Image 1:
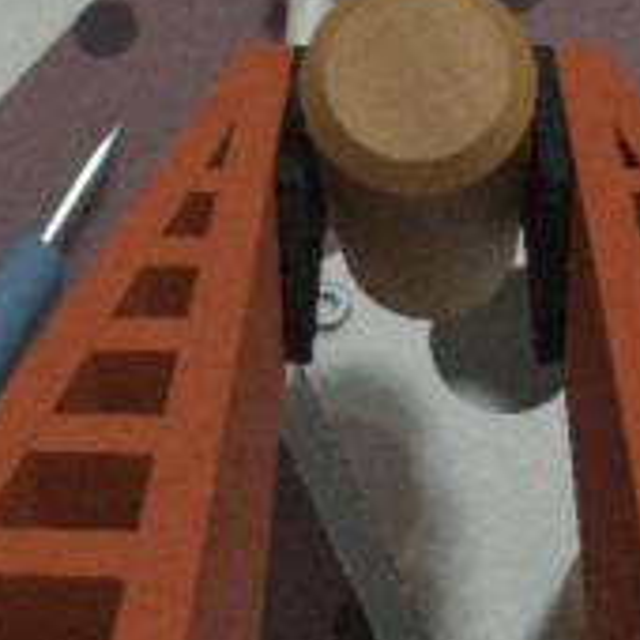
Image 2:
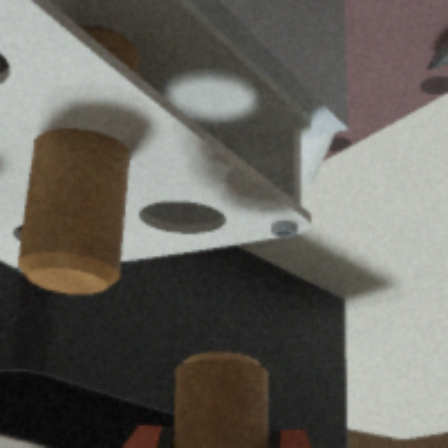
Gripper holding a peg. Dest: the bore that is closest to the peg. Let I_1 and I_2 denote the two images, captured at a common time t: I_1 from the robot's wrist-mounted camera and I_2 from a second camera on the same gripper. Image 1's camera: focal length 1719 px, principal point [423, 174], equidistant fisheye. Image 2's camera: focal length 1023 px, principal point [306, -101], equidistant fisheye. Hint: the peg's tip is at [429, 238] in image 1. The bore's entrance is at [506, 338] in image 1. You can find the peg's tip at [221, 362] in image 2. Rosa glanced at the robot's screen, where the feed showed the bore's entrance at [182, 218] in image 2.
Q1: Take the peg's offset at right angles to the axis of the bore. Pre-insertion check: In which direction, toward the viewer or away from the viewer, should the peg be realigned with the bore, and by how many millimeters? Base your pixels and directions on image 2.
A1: Toward the viewer, 1.4 mm

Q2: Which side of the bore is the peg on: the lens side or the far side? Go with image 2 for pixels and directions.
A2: the far side

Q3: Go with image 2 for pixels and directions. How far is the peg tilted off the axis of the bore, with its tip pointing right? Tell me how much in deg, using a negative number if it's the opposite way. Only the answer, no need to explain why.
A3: -1
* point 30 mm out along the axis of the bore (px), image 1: [520, 260]
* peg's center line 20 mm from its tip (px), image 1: [425, 179]
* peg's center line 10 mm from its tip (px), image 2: [221, 411]
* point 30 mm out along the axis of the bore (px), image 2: [174, 361]
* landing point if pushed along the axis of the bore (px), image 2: [226, 223]
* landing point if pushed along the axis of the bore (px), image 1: [429, 318]
